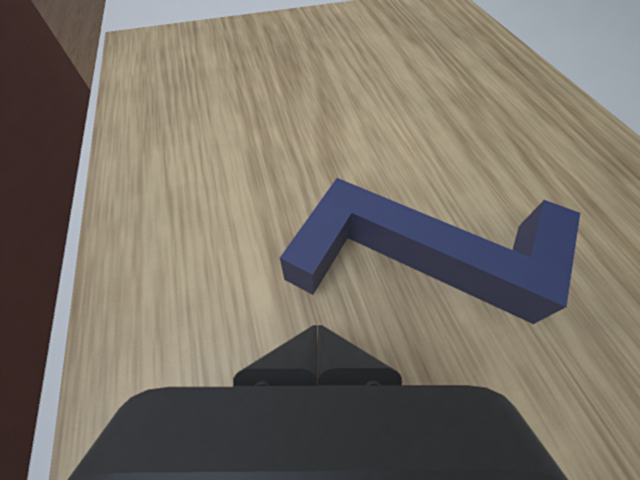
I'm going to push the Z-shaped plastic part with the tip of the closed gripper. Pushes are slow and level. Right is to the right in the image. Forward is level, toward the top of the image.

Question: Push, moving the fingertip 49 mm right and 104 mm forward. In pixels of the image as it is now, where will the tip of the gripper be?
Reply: (393, 175)

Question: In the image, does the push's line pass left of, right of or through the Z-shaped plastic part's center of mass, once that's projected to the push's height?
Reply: Left of it

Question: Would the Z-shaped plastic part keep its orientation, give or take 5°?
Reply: No

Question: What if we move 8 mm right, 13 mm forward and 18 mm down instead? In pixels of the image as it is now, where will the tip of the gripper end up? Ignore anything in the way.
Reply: (333, 319)

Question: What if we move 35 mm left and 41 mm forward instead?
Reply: (253, 258)
